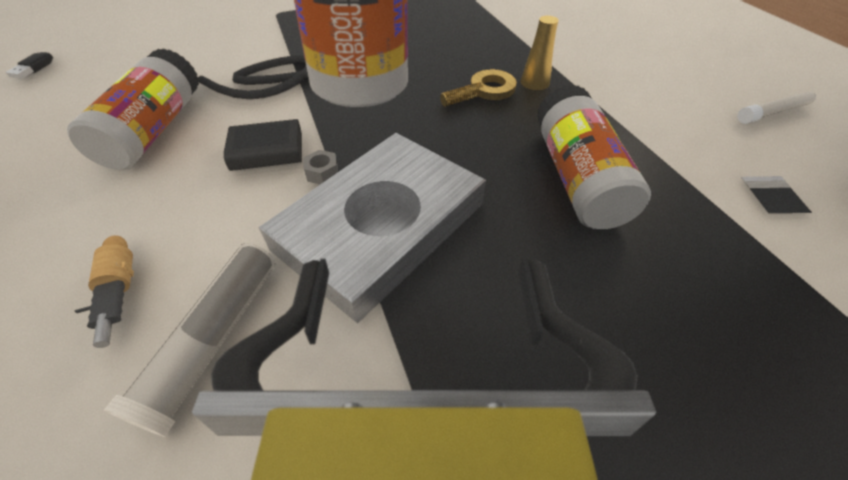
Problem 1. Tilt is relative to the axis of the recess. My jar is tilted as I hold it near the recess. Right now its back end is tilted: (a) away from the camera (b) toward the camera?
a
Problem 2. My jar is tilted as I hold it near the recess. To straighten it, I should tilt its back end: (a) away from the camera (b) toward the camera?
b
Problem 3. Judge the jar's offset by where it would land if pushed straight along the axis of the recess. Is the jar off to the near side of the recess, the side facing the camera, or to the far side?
near
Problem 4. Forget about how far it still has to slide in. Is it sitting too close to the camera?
Yes
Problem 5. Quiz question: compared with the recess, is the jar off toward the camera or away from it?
Toward it
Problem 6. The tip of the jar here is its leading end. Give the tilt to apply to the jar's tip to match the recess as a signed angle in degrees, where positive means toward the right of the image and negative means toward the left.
+2°
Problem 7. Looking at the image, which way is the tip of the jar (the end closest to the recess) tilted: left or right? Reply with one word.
left
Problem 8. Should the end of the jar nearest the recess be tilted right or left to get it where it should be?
right
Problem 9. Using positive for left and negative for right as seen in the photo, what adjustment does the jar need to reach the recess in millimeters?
-3 mm
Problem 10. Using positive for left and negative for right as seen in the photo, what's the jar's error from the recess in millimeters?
+3 mm
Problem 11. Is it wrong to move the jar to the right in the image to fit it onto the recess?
No
